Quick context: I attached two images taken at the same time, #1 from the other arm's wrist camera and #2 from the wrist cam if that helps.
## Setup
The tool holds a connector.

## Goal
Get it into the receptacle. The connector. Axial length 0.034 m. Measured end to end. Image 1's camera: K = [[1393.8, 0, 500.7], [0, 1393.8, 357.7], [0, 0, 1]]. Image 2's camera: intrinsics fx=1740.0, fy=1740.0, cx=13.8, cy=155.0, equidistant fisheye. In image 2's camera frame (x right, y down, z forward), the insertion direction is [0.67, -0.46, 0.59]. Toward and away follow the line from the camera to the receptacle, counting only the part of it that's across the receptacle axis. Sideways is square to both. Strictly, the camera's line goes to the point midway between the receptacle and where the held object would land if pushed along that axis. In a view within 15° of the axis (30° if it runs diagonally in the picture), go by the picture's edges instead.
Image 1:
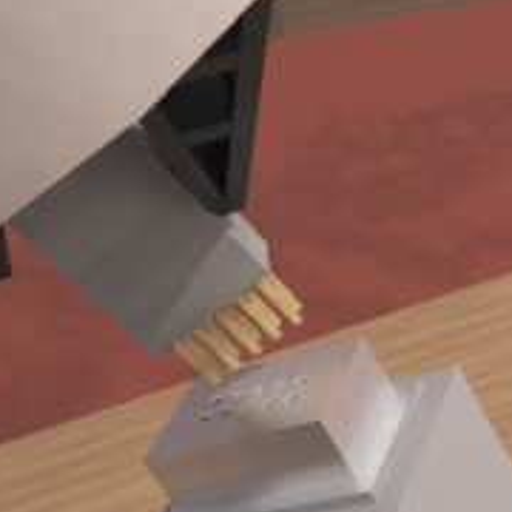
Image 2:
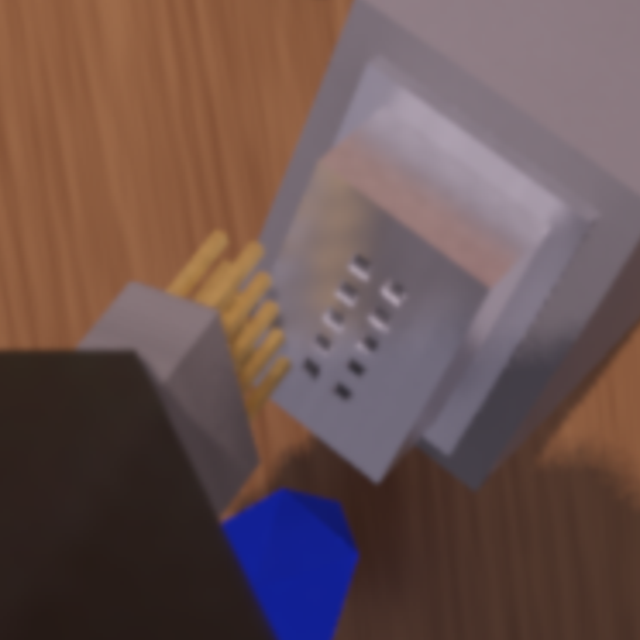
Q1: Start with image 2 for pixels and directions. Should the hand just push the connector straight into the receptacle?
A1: No. Tilt the connector's back end 9.5° up in the image and 7.7° closer to the camera, pivoting on its tip. Twist it 23.1° clockwise, as seen from its back end. Shift the connector 5 mm down in the image and 2 mm closer to the camera. Then slide it straight in.
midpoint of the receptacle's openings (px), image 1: (252, 398)
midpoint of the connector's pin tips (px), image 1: (257, 344)
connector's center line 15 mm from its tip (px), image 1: (147, 237)
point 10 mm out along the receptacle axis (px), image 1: (197, 314)
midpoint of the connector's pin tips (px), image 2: (254, 300)
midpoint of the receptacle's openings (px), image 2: (350, 331)
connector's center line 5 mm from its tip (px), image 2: (210, 357)
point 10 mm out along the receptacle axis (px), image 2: (254, 423)
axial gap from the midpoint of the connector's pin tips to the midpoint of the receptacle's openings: 2 mm
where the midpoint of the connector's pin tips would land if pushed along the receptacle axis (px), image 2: (276, 281)
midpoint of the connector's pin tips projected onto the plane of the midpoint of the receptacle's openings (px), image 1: (269, 363)
